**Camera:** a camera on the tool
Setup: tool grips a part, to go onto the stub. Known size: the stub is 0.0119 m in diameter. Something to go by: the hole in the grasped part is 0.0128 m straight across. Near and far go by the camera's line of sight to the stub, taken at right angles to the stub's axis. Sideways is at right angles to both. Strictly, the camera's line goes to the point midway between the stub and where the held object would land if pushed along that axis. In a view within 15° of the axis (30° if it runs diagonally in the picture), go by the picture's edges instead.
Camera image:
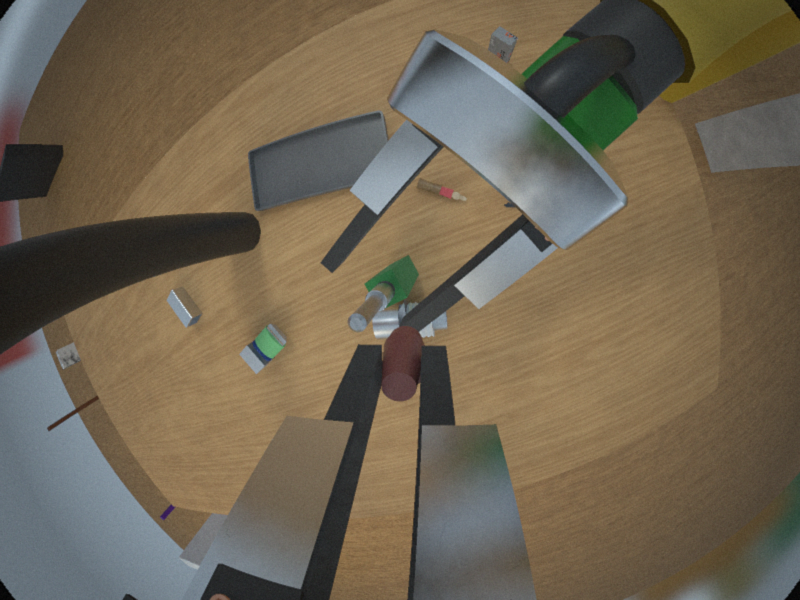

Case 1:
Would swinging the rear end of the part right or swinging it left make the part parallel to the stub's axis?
left

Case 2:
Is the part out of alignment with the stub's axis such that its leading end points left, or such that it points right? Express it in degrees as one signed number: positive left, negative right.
5

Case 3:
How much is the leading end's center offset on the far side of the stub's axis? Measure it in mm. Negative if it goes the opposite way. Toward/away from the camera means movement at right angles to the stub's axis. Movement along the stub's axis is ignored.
-17.4

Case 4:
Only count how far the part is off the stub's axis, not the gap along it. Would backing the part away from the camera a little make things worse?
No

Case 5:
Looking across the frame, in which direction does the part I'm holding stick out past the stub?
To the right.

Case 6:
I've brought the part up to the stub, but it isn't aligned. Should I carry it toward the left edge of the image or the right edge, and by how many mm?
The left edge, 27.6 mm

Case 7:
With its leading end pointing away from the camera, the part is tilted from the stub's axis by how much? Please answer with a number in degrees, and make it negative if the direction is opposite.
-1
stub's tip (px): [356, 324]
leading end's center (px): [405, 341]
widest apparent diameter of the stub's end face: 13 px
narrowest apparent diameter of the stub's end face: 12 px
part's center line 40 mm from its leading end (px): [398, 387]
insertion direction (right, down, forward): [0.15, -0.25, 0.96]
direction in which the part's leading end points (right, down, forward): [0.08, -0.31, 0.95]
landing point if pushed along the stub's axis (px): [411, 325]
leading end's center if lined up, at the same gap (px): [342, 339]
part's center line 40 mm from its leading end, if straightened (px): [391, 381]
